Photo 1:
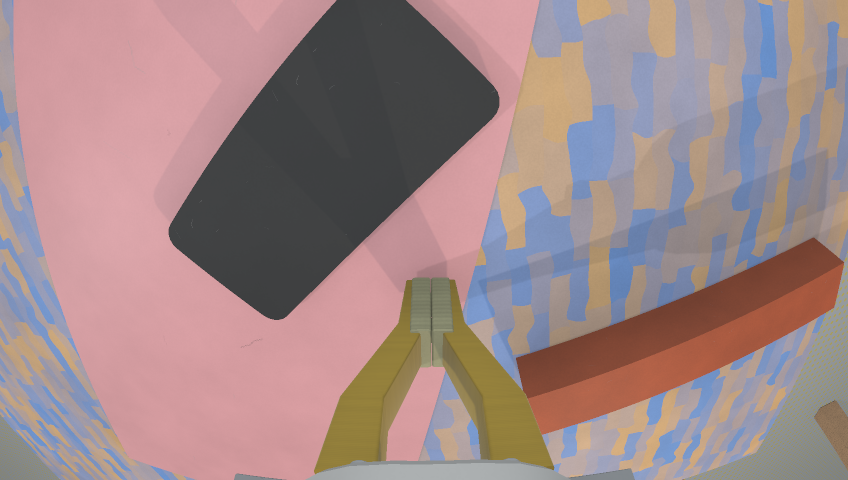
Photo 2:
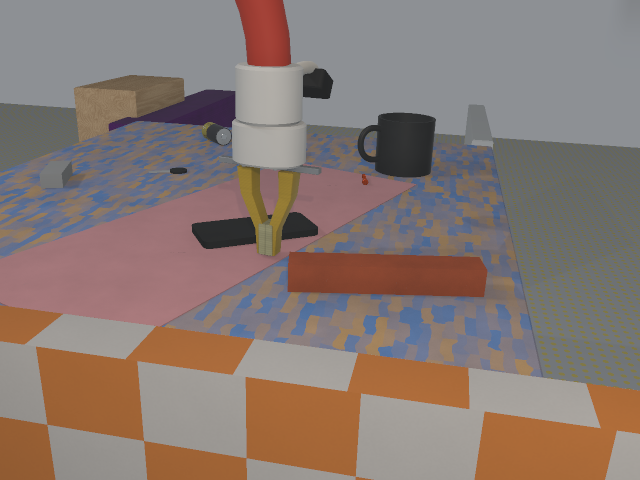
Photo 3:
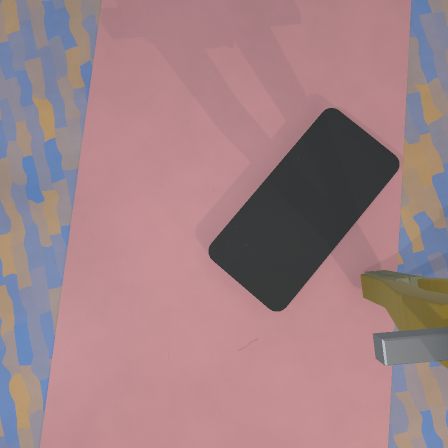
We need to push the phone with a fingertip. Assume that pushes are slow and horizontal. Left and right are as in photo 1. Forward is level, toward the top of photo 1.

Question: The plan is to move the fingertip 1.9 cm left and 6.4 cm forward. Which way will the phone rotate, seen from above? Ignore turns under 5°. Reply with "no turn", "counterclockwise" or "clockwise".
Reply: counterclockwise
